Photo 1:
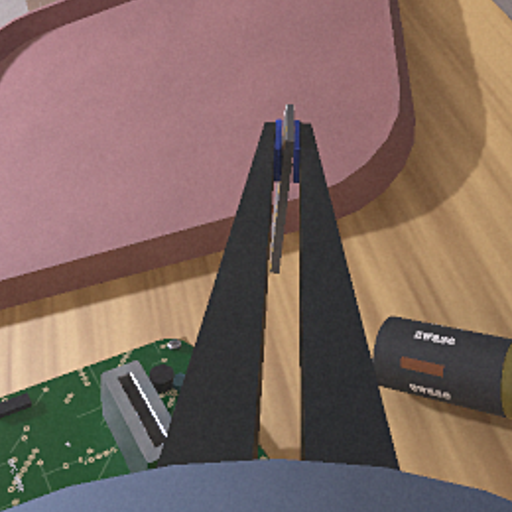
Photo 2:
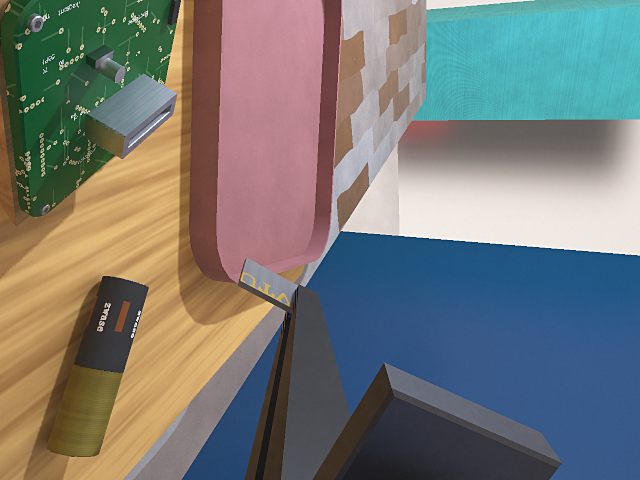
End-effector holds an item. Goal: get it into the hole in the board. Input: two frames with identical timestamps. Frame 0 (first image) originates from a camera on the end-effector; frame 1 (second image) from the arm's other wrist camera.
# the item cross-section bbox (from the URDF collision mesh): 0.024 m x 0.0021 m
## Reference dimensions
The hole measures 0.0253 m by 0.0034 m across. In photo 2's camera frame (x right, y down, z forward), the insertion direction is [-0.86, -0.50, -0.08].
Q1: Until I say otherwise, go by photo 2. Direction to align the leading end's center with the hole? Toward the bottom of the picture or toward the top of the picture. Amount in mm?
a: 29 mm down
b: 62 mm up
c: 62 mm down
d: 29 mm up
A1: d

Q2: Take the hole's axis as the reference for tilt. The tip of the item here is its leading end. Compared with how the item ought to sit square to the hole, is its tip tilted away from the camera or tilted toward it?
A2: Toward it

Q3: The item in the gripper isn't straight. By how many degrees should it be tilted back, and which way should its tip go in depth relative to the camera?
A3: 7°, tip away from the camera

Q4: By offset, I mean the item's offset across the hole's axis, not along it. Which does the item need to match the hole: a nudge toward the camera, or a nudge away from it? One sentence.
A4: It needs a nudge toward the camera.

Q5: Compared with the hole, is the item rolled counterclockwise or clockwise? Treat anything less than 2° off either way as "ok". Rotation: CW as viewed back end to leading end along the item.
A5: clockwise
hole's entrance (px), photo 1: (142, 407)
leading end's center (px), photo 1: (275, 246)
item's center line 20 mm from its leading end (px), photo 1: (284, 169)
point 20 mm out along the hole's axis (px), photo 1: (143, 347)
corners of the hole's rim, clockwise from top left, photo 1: (118, 377), (130, 372), (168, 441), (155, 446)
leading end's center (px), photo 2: (242, 270)
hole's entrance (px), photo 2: (151, 124)
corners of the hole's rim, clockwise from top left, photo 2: (130, 139), (171, 104), (169, 111), (129, 147)
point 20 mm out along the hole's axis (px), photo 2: (201, 154)
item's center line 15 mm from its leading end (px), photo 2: (276, 289)
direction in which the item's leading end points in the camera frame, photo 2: [-0.85, -0.49, -0.20]
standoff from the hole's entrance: 53 mm
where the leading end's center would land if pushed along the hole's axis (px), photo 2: (116, 199)
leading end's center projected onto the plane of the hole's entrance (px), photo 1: (260, 414)
